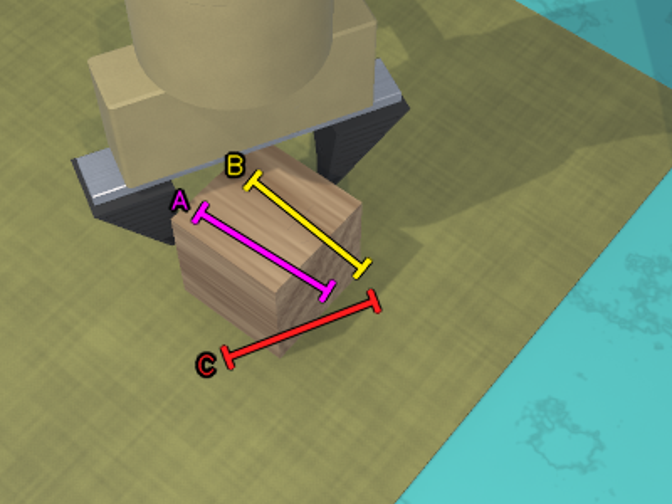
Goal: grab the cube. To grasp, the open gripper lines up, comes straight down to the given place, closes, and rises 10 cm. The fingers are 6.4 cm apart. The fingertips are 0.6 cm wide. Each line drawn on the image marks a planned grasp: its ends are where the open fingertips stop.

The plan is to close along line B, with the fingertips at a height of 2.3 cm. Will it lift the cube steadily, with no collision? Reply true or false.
true
